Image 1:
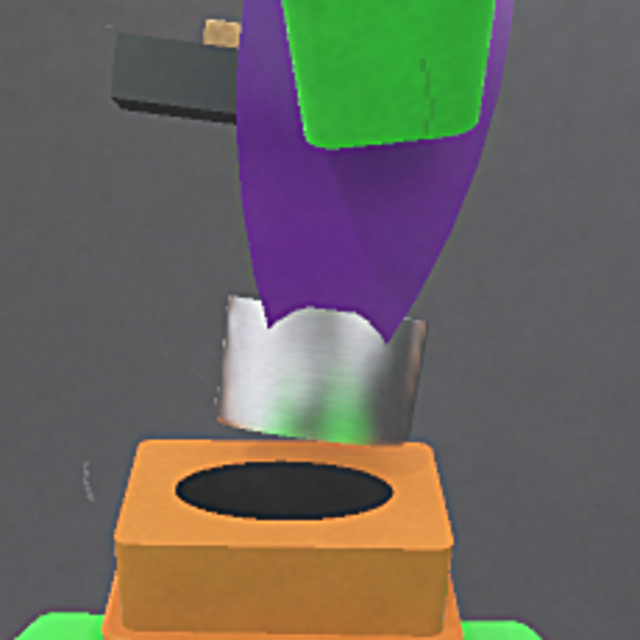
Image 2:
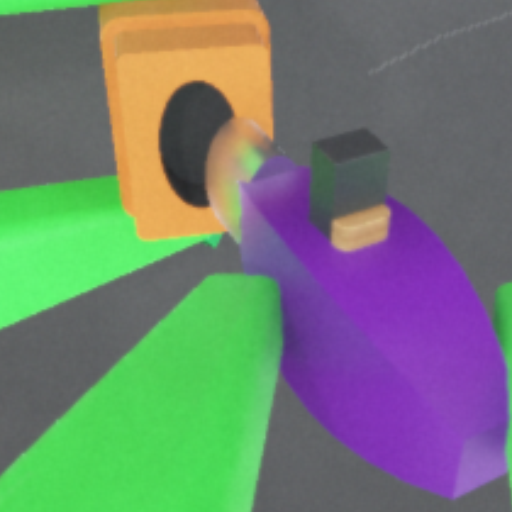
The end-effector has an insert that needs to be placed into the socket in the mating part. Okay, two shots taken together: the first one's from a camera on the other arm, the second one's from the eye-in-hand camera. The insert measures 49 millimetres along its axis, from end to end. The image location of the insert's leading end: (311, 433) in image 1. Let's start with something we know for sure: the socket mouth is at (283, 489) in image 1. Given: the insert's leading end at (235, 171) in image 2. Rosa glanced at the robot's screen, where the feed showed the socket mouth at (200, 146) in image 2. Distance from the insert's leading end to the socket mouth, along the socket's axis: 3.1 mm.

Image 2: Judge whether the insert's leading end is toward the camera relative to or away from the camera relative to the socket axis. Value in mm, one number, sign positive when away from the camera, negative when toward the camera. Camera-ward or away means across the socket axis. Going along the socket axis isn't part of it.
+2.7
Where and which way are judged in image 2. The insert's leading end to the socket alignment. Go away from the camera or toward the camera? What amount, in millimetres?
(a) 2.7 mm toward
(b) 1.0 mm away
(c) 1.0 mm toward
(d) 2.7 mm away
a
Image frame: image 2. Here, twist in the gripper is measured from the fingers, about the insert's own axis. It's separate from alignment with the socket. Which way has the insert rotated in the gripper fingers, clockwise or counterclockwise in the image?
Clockwise
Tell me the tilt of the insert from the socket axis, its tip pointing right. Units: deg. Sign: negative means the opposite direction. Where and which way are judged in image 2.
-16.4
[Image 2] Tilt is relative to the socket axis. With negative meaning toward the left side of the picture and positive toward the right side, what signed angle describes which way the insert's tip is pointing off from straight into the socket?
-16.4°
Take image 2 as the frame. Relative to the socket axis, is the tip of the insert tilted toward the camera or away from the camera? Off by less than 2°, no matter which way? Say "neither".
Toward
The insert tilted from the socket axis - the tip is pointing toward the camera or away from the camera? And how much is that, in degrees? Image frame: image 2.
10.4° toward
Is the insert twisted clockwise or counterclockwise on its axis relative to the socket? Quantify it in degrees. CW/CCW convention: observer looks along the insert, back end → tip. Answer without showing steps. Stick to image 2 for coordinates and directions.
0.0°
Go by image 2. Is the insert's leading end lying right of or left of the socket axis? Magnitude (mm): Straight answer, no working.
3.3 mm right
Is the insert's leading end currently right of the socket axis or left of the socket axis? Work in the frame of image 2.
Right
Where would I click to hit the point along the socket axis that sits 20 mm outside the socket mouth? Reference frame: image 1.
(288, 232)
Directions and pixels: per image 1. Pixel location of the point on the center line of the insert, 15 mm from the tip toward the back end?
(339, 237)
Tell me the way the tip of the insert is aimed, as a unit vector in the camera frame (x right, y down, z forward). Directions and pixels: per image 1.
[-0.13, 0.96, 0.25]
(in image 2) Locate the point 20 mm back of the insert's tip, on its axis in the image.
(319, 266)
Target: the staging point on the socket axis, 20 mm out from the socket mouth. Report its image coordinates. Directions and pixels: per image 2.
(221, 231)
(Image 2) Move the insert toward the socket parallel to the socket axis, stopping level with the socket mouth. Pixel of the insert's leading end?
(232, 159)
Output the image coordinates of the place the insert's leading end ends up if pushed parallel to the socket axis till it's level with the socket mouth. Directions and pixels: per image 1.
(310, 467)
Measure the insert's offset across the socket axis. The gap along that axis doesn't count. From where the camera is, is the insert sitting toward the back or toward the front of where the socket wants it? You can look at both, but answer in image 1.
back
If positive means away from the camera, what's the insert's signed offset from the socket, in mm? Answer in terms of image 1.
+3.8 mm
